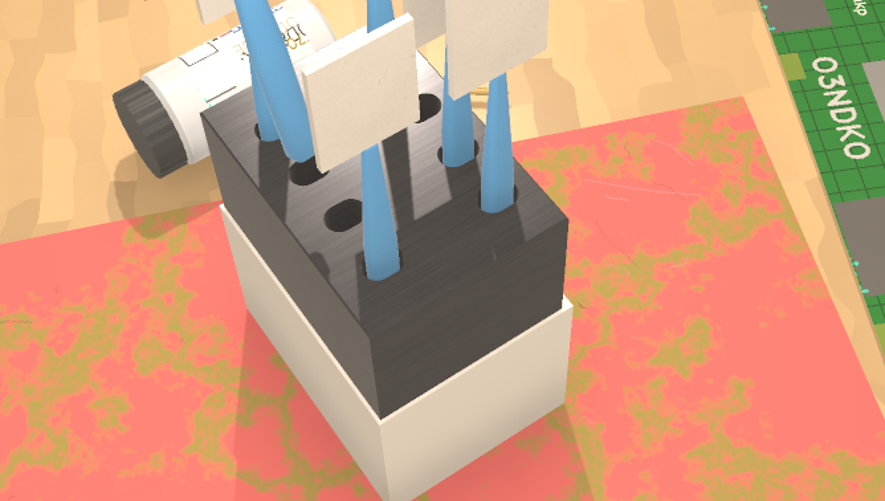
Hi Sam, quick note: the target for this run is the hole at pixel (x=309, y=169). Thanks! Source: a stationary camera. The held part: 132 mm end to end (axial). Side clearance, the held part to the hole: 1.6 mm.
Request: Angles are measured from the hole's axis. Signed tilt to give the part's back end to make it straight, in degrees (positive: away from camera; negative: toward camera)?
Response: -4°

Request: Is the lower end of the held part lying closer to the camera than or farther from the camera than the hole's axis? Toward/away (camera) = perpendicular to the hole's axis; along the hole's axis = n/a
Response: closer

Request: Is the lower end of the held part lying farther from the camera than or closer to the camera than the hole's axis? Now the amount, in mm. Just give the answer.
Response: 10 mm closer

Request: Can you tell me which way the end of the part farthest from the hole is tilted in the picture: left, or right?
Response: Left

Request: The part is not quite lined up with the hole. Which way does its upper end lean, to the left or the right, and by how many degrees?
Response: To the left, 6°

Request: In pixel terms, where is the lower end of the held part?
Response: [304, 155]

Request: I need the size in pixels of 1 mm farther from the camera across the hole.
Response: 2.7

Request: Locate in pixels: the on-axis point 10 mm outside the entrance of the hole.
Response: [305, 149]

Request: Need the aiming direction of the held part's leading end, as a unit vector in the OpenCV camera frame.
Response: [0.16, 0.58, 0.80]

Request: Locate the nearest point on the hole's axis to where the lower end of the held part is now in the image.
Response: [302, 128]

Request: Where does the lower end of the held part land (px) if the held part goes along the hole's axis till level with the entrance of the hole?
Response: [311, 196]
